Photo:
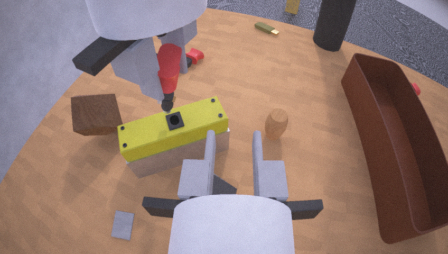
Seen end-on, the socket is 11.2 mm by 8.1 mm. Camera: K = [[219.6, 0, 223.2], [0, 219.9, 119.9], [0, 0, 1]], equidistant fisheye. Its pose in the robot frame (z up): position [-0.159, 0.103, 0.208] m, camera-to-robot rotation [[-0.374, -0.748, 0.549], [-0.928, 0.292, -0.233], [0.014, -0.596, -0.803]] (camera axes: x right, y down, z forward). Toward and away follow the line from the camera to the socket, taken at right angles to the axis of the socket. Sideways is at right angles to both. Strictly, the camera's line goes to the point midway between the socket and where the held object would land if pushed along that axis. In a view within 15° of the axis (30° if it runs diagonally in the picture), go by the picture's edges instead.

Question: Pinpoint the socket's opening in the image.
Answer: (174, 120)
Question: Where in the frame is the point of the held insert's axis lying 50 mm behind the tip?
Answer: (167, 73)
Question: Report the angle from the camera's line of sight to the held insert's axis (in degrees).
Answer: 27.4°
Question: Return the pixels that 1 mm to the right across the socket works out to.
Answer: 1.1
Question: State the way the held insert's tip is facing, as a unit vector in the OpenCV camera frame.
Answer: [-0.23, 0.41, 0.88]
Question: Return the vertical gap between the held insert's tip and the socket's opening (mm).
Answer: 11.9 mm
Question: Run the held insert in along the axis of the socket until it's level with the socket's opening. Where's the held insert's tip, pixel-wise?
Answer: (169, 117)
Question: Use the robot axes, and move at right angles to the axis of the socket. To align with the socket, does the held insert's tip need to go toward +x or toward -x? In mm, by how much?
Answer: -x, 4.4 mm
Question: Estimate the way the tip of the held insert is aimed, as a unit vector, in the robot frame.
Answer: [0.26, 0.13, -0.96]
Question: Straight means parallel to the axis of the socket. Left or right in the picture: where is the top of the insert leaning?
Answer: Right
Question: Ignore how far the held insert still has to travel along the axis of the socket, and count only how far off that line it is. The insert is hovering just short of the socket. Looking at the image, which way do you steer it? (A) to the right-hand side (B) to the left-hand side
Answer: A
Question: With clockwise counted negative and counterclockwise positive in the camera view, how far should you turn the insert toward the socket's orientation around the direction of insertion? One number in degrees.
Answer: +23.1°
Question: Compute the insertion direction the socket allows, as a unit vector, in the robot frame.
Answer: [0.00, 0.00, -1.00]
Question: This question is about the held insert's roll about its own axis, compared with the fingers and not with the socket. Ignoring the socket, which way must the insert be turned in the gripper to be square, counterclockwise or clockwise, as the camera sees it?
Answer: It must be turned clockwise in the gripper.
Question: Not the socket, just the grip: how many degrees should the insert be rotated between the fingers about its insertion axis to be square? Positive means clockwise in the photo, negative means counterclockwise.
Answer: 25.7°
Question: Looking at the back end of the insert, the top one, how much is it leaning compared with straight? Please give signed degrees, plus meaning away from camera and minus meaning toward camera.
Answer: -15.0°
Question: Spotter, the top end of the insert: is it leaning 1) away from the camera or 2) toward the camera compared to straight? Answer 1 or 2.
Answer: 2
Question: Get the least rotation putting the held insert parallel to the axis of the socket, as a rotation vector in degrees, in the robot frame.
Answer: [-7, 15, 0]
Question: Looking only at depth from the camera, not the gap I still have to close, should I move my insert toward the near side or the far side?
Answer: Toward the near side.
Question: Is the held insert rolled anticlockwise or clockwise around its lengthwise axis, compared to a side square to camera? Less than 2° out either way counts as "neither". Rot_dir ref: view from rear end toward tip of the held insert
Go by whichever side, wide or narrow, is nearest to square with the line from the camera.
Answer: Clockwise
